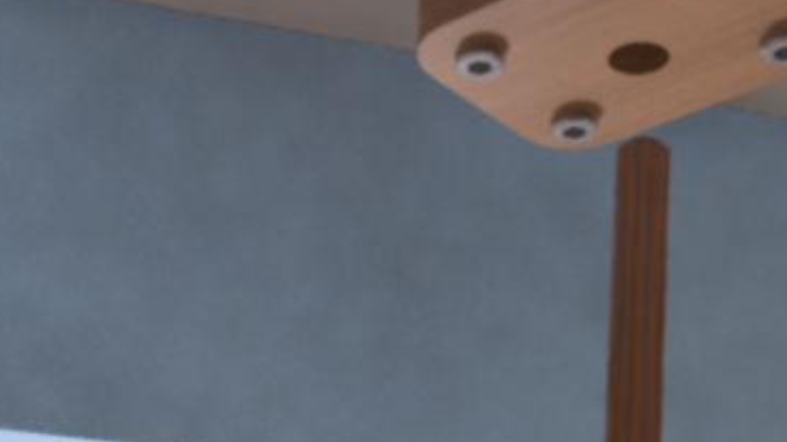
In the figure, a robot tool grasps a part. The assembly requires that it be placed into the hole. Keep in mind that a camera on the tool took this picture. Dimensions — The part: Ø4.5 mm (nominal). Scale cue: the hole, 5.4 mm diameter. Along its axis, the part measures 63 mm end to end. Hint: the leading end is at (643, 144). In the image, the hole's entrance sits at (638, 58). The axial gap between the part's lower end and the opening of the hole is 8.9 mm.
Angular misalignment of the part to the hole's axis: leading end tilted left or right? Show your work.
Leading end at (643, 144)
20 mm back along its center line: (635, 372)
If it were straight, that would be at (652, 365)
The difference has a component of 18.0 px left
At about 12.73 px/mm, that's 18.0 / 12.73 = 1.4 mm
Its rear end leans asin(1.4 / 20) = 4° that way, so its leading end points right
Final answer: right

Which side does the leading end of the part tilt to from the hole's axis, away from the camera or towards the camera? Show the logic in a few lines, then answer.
Leading end at (643, 144)
20 mm back along its center line: (635, 372)
If it were straight, that would be at (652, 365)
The difference has a component of 7.1 px away from the camera
At about 4.66 px/mm, that's 7.1 / 4.66 = 1.5 mm
Its rear end leans asin(1.5 / 20) = 4° that way, so its leading end points towards the camera
Final answer: towards

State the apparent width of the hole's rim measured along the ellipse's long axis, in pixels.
62 px

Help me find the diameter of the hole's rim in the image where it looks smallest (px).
33 px

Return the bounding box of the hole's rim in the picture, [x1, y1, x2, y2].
[607, 41, 669, 75]

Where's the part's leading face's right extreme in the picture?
(662, 144)

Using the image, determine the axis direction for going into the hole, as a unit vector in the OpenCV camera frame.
[0.03, -0.91, 0.41]

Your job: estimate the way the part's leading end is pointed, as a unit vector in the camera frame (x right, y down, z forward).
[0.09, -0.94, 0.32]

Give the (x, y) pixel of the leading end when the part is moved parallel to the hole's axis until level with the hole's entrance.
(639, 53)
